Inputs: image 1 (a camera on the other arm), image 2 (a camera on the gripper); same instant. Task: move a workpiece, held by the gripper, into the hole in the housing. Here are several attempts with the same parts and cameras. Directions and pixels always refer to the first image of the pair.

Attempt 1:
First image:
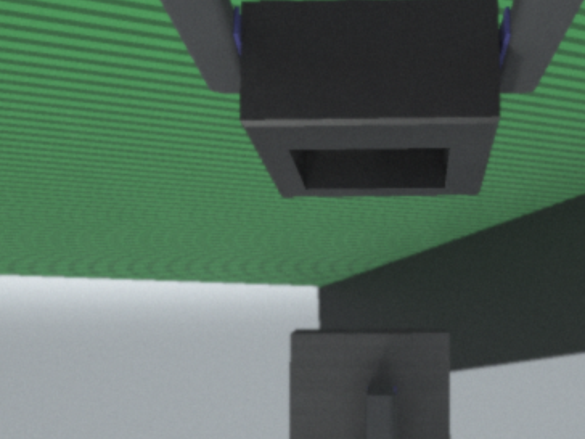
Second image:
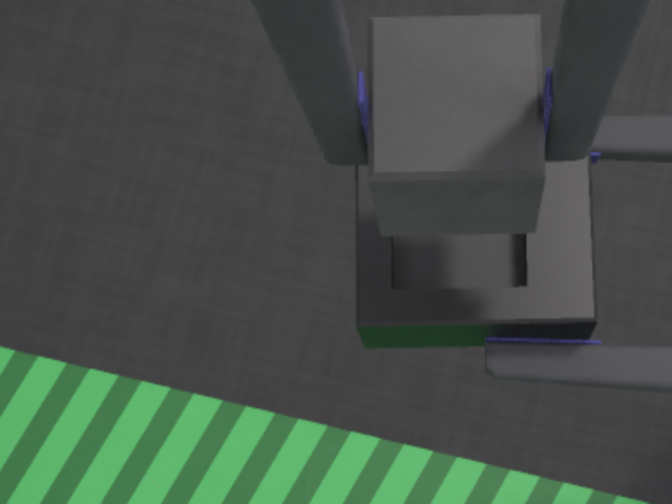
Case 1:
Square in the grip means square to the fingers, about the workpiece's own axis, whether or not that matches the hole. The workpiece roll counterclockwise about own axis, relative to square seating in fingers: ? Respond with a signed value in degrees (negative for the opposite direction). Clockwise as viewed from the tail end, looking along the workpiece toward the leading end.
0.0
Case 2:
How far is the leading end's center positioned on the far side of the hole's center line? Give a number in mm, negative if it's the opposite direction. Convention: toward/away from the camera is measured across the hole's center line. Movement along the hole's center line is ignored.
0.0

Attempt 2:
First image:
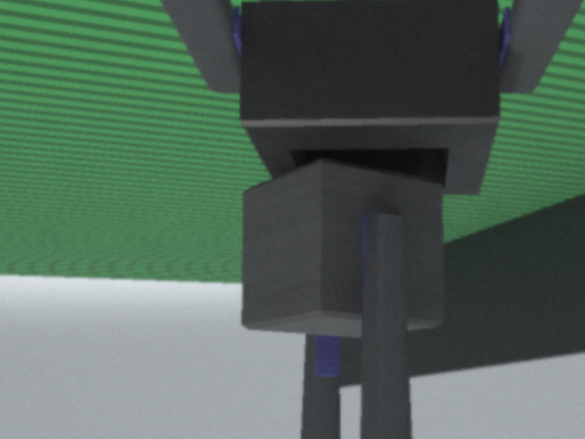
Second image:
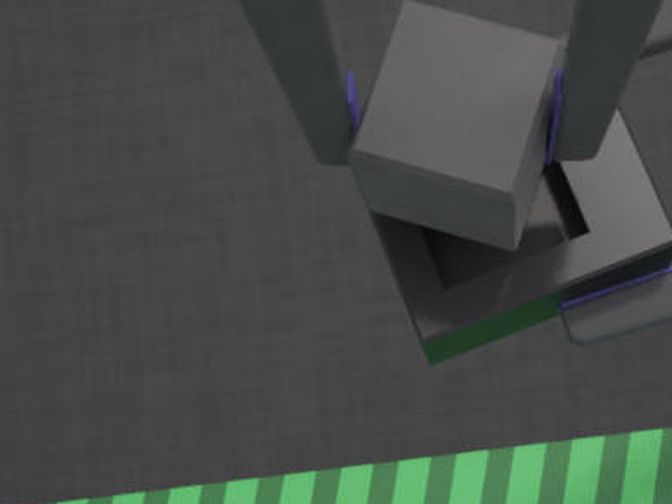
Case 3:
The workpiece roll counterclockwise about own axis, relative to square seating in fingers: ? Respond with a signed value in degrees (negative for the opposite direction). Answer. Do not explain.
-18.5
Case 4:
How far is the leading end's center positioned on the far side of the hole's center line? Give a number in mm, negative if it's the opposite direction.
2.0
